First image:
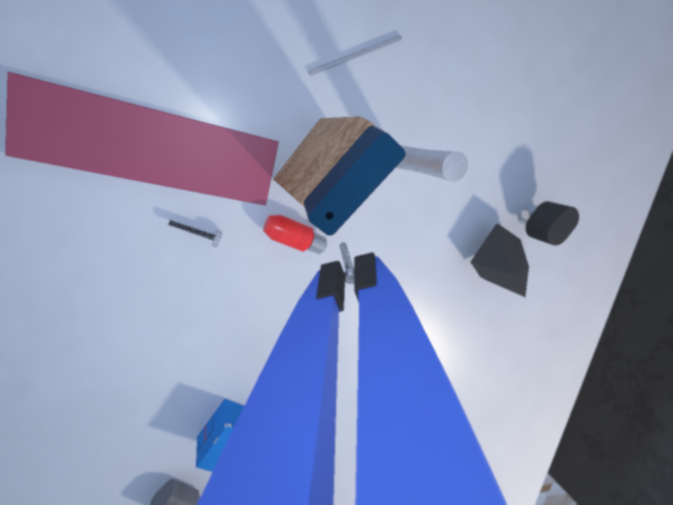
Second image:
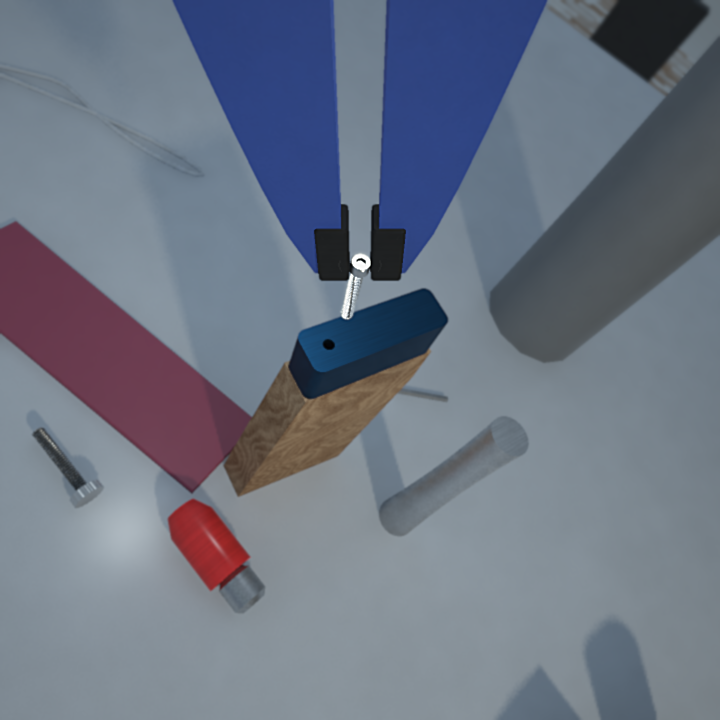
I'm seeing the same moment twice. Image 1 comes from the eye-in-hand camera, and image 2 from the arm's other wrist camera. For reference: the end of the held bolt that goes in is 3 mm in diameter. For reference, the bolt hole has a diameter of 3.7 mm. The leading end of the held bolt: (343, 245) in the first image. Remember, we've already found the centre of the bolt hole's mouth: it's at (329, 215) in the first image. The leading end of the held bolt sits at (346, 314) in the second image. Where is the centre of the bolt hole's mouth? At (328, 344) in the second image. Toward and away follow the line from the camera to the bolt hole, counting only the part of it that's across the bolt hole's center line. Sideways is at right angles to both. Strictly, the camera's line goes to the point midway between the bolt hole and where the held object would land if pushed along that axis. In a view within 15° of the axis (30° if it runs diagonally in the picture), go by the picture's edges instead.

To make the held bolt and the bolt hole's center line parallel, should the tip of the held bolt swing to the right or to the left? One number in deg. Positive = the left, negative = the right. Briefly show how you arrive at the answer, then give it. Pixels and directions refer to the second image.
Tip at (346, 314)
20 mm back along its center line: (358, 270)
If it were straight, that would be at (366, 268)
The difference has a component of 6.7 px to the left
At about 4.37 px/mm, that's 6.7 / 4.37 = 1.5 mm
Its tail end leans asin(1.5 / 20) = 4° that way, so its tip points to the right
=> +4
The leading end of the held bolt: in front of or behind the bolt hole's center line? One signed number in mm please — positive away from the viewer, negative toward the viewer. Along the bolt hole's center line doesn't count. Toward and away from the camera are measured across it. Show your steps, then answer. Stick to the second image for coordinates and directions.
The second image: tip at (346, 314), bolt hole at (328, 344)
The first image: tip at (343, 245), bolt hole at (329, 215)
Let g be the gap along the axis, d the offset away from the second image's camera, and s the offset to the right in the second image
s ≈ 1.3 mm
In the second image it looks 9.0 mm out along the axis: 0.52 g + 0.85 d - 0.01 s = 9.0
In the first image it looks 12.3 mm out along the axis: 0.4 g - 0.84 d + 0.38 s = 12.3
Solving: g = 22.7 mm, d = -3.3 mm
=> -3.3
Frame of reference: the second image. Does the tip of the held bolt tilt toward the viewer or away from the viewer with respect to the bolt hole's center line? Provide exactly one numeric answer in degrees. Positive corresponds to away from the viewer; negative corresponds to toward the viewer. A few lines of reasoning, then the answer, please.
If it were straight, the held bolt would be seen about 35° from end-on
It's seen about 32° from end-on
Its tail end leans 35 - 32 = 3° toward the viewer, so its tip points away from the viewer
=> +3
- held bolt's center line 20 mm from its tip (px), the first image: (350, 273)
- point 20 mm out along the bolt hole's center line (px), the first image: (338, 234)
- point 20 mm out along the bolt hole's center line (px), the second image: (344, 308)
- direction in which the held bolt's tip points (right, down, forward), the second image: [-0.16, 0.44, 0.88]
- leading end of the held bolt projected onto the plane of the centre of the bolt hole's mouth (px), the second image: (328, 355)
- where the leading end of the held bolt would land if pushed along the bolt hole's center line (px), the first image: (332, 222)
